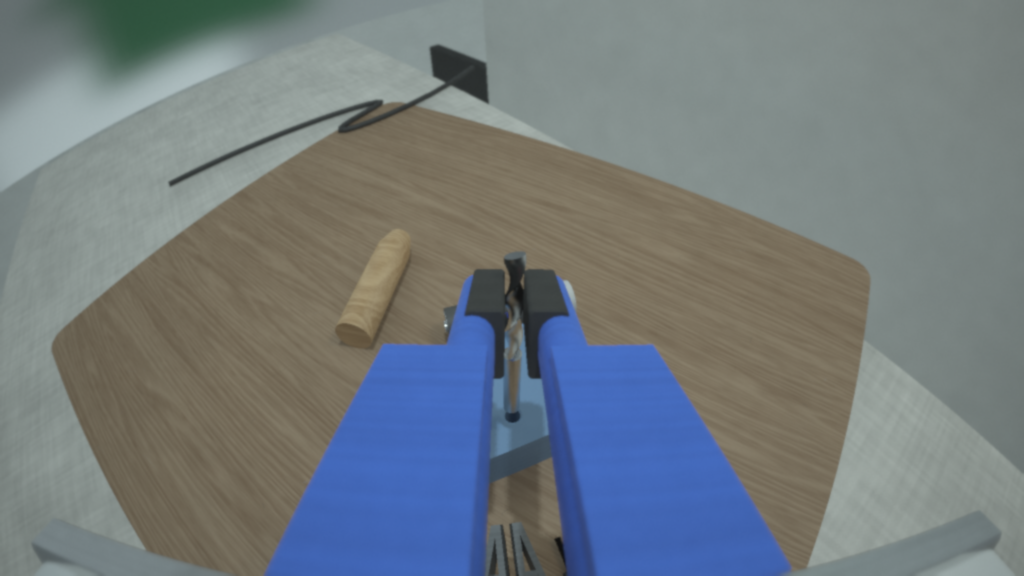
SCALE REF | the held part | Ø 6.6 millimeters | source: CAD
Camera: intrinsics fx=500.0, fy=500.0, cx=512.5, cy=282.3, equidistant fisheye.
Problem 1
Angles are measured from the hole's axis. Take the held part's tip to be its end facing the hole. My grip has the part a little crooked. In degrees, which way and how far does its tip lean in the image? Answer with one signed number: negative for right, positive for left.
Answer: 3°
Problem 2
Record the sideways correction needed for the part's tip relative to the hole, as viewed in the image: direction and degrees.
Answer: Right, 3°
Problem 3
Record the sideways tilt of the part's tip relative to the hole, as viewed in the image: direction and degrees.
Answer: Left, 3°
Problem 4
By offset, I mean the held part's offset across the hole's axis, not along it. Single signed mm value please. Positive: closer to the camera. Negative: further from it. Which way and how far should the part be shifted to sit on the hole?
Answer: -3.7
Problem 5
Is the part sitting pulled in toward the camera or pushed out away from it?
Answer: Pulled in toward the camera, 3.7 mm.
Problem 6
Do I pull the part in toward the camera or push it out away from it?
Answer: Push it out away from the camera, 3.7 mm.
